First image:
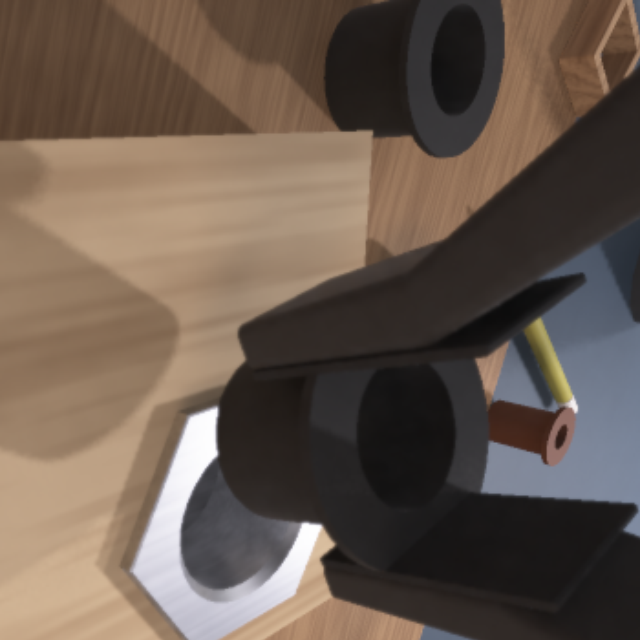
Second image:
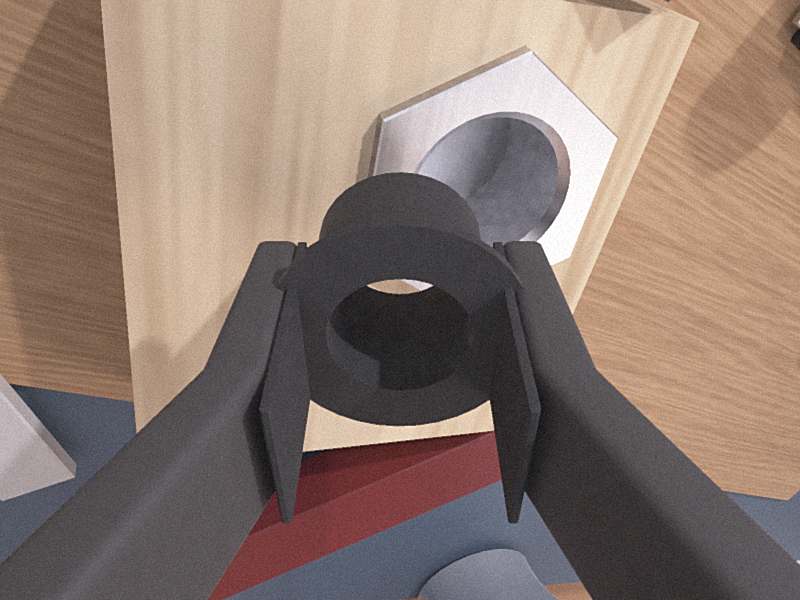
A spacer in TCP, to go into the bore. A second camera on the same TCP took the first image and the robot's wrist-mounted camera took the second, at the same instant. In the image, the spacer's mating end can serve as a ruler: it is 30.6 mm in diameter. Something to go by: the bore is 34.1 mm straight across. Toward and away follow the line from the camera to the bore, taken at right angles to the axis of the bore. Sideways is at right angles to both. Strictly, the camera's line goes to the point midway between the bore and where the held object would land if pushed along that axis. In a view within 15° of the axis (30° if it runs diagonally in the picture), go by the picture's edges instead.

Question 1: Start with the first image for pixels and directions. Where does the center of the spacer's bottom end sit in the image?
[282, 434]
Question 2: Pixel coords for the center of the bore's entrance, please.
[249, 517]
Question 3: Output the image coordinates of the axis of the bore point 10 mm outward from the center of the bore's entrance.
[285, 534]
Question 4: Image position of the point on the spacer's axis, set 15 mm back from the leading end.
[347, 433]
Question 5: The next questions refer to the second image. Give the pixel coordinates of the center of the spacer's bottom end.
[399, 245]
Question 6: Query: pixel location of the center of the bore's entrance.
[489, 198]
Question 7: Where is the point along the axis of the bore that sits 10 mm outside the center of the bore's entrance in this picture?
[508, 222]
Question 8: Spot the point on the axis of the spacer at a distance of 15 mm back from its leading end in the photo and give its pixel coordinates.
[399, 293]
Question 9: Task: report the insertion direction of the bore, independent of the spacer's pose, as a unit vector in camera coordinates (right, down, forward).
[-0.29, -0.60, 0.75]
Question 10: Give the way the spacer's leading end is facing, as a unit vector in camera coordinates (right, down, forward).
[0.00, -0.62, 0.79]
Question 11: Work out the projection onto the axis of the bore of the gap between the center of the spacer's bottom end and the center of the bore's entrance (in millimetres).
12 mm
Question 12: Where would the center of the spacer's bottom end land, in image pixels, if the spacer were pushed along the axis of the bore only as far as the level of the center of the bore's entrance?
[382, 213]
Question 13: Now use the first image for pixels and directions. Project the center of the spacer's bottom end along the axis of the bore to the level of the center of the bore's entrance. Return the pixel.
[233, 417]
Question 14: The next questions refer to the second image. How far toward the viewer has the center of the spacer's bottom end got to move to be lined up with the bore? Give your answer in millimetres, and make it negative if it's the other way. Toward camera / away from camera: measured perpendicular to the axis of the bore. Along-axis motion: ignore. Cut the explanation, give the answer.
-12
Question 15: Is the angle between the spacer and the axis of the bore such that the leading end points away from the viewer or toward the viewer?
away
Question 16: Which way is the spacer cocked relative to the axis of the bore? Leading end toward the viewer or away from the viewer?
away
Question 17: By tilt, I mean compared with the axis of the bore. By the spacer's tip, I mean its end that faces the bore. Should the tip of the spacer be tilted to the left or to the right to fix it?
The tip should be tilted to the left.
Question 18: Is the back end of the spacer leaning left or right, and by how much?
Left, 14°
